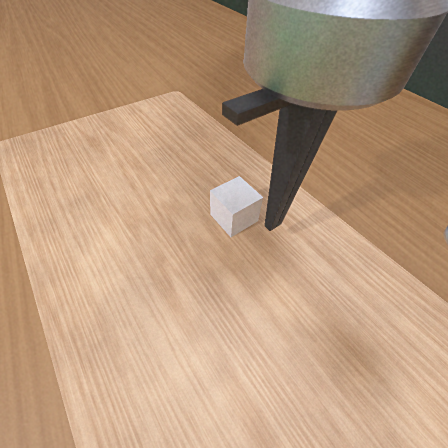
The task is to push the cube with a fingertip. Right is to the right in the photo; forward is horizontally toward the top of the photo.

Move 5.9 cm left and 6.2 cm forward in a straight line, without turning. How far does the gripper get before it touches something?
About 1.9 cm
